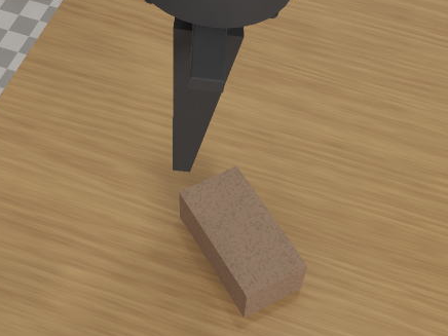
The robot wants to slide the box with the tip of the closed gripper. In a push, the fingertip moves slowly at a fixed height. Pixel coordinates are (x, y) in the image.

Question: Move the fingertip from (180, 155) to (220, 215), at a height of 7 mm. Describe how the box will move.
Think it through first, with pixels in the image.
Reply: In the image, it goes mostly down.
The center of mass is at (240, 240). Projected to the push's height, it's at (239, 245).
The push's line passes through the center of mass.
Pushing down, through the center of mass, slides it with almost no turn.
Answer: It slides along with almost no turn.
